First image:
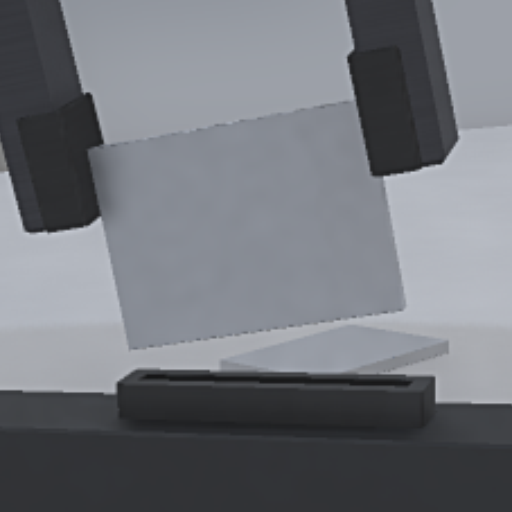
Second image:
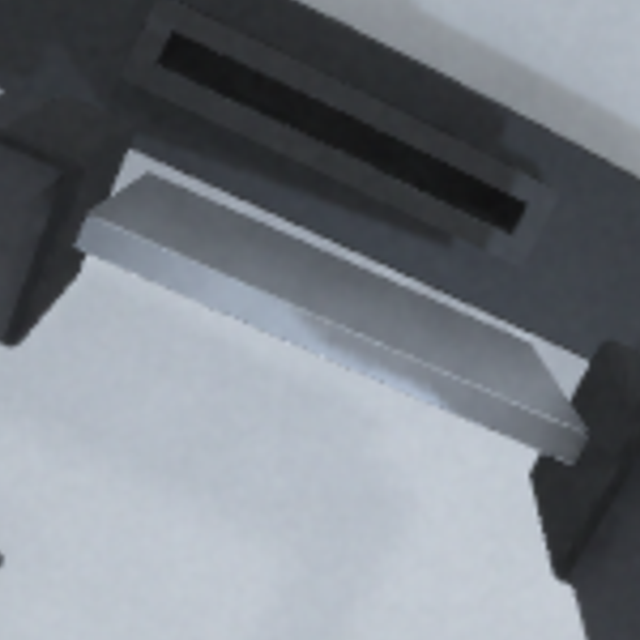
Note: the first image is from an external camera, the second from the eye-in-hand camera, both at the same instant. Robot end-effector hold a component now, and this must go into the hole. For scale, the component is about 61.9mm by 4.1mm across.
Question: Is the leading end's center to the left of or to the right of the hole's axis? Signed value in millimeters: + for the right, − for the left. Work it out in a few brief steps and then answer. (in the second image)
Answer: Leading end at [336, 270], hole at [348, 135]
Gap along the axis ≈ 15.8 mm
Pushed straight in, it lands at [323, 245]
Its miss has a component of 26.3 px to the left
Scale that way ≈ 6.3 px/mm
Offset = 26.3 / 6.3 = 4.2 mm
=> -4.2
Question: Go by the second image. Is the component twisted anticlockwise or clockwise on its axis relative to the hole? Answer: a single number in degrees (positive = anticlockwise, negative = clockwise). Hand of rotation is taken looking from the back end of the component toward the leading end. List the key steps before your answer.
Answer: Across its leading end, its midline runs from [142, 184] to [524, 354]
Matched to the hole, that would run from [145, 177] to [520, 360]
So it's rolled about 2° anticlockwise
=> 2
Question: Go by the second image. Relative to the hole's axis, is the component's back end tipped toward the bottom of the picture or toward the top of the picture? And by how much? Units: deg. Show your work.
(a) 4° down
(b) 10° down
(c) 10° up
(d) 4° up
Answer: Leading end at [336, 270]
30 mm back along its center line: [336, 315]
If it were straight, that would be at [367, 332]
The difference has a component of 18.2 px toward the top of the picture
At about 7.8 px/mm, that's 18.2 / 7.8 = 2.3 mm
Its back end leans asin(2.3 / 30) = 4° that way, so its leading end points toward the bottom of the picture
=> d
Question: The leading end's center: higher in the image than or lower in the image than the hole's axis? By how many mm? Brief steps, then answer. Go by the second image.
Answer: Leading end at [336, 270], hole at [348, 135]
Gap along the axis ≈ 15.8 mm
Pushed straight in, it lands at [323, 245]
Its miss has a component of 108.8 px toward the bottom of the picture
Scale that way ≈ 6.22 px/mm
Offset = 108.8 / 6.22 = 17.5 mm
=> lower, 17.5 mm
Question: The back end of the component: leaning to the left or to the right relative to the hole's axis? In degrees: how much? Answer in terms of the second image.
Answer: left, 7°
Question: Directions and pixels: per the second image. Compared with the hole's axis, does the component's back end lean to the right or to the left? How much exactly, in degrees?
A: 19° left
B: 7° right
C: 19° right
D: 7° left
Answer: D
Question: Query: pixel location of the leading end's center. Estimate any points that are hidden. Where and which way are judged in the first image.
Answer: [265, 329]
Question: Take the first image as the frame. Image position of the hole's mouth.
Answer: [273, 379]
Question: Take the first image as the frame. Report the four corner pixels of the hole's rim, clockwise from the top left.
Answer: [138, 379], [146, 373], [413, 379], [407, 386]
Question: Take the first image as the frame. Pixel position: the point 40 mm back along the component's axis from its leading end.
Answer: [229, 145]
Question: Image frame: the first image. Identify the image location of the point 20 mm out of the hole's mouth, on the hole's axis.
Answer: [268, 293]
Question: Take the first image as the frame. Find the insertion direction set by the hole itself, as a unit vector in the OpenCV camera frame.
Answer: [0.06, 0.97, 0.23]
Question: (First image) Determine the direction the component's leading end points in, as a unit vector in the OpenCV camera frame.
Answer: [0.19, 0.97, 0.17]
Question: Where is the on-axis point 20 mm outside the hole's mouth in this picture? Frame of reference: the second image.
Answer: [368, 156]
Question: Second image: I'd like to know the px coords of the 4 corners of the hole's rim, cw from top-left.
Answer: [172, 31], [527, 204], [511, 235], [156, 64]
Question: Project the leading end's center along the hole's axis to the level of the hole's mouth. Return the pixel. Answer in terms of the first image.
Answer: [269, 400]
